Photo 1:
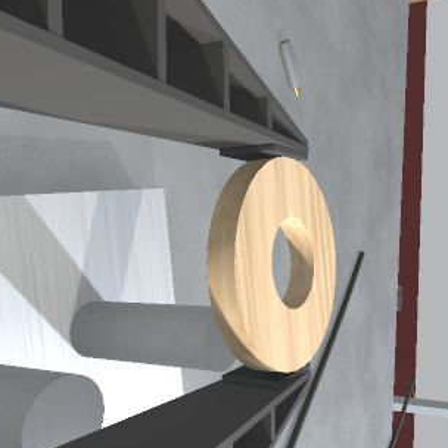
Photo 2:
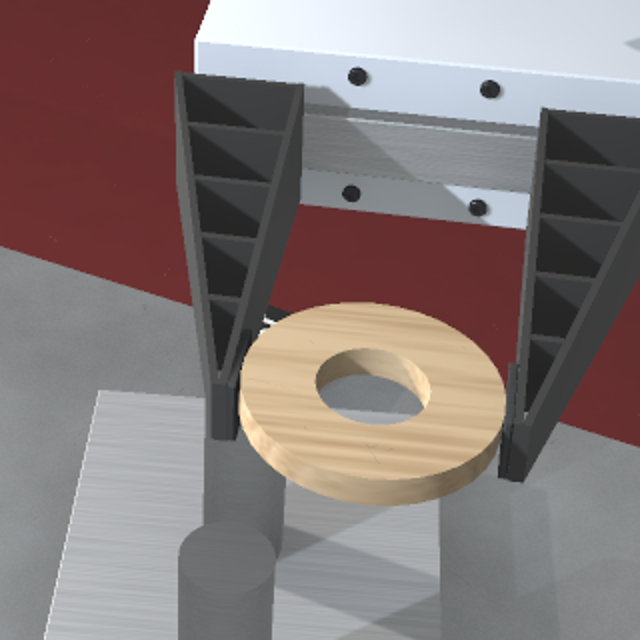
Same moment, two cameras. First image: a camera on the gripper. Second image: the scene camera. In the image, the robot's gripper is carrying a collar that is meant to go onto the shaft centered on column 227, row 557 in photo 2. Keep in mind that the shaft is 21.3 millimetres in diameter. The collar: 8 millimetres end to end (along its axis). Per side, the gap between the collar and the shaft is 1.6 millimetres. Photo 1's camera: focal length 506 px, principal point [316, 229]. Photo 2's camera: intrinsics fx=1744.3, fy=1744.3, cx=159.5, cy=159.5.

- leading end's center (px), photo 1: [269, 263]
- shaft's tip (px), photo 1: [224, 339]
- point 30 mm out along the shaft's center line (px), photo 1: [305, 345]
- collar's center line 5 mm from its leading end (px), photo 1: [286, 262]
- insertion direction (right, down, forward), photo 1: [-0.91, 0.02, 0.41]
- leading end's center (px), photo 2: [369, 412]
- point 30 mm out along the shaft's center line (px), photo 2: [230, 456]
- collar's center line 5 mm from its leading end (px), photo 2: [371, 394]
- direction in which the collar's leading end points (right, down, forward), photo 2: [-0.03, 0.83, 0.56]
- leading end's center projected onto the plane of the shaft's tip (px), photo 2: [360, 510]
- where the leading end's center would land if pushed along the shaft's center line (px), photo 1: [182, 263]
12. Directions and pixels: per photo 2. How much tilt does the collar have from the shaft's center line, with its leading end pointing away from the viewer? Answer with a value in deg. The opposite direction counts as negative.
0
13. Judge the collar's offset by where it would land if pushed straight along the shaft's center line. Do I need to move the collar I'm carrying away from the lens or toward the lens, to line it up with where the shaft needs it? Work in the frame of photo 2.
I need to move it toward the lens.
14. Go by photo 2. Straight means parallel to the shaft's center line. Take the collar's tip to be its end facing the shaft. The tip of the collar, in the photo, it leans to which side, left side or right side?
left
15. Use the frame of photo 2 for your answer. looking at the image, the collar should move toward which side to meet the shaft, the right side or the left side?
the left side
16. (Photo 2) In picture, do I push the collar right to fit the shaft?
No
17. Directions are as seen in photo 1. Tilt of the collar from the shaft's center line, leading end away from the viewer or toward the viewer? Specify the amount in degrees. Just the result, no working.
1 degree away
